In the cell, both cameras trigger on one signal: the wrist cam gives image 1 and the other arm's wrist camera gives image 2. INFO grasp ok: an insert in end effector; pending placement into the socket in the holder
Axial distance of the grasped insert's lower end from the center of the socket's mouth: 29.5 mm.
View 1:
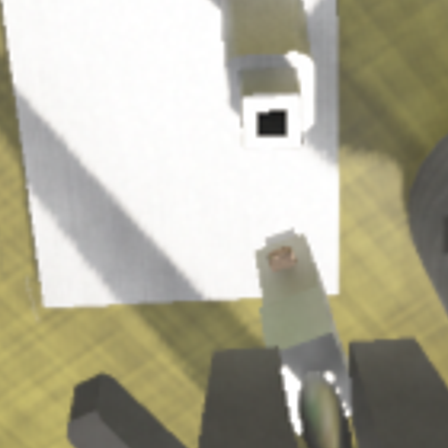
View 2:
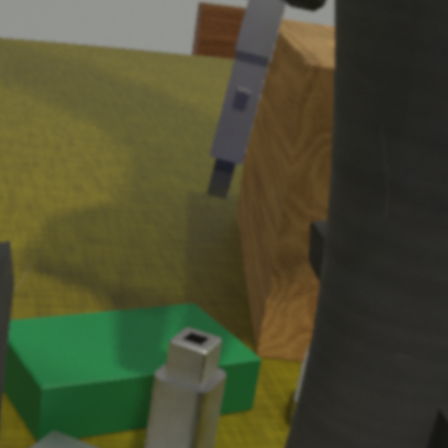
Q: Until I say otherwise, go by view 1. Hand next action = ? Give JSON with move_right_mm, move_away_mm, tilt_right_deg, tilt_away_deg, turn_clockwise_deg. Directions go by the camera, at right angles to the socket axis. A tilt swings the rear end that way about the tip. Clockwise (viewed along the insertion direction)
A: {"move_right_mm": 0.0, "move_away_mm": -0.2, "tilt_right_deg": -2, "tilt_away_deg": 13, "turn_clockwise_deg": 17}

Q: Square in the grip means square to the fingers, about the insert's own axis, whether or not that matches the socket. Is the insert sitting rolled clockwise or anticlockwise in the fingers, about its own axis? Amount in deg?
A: Unclear from this view: somewhere between 4° anticlockwise and 34° anticlockwise. A closer look or another angle would help.
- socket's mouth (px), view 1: x=272, y=123
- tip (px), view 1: x=284, y=246
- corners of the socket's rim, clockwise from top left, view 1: x=255, y=110, x=287, y=108, x=288, y=136, x=256, y=138
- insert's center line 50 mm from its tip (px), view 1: x=325, y=431
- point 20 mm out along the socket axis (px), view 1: x=279, y=202
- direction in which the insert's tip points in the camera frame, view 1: [-0.11, -0.39, 0.91]
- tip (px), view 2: x=216, y=196
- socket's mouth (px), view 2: x=196, y=338
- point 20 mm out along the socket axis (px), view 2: x=210, y=244
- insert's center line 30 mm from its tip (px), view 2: x=257, y=40
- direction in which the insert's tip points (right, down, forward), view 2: [-0.25, 0.96, 0.12]
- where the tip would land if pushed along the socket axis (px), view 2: x=195, y=338
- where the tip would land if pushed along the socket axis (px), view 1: x=272, y=124

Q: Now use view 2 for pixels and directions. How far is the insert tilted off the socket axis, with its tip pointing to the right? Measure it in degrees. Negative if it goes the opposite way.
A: -6
